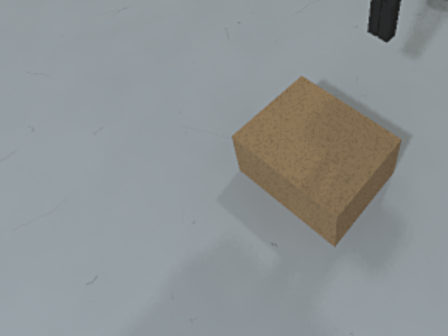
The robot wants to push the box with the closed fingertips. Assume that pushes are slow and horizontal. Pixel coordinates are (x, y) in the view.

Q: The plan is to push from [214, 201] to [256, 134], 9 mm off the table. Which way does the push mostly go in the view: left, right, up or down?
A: up

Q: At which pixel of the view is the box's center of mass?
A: [317, 155]

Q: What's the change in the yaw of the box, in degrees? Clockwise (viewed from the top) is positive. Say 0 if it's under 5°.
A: 24
